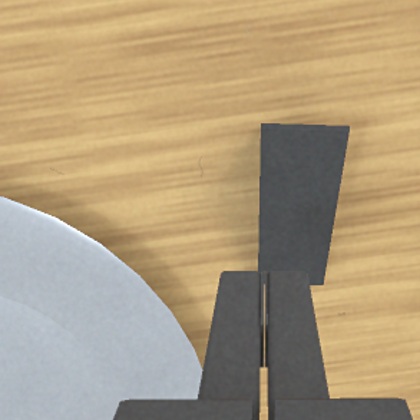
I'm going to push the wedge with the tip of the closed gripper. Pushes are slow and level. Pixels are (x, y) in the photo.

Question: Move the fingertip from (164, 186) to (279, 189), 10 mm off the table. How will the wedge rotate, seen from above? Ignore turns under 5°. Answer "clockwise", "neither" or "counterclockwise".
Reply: neither
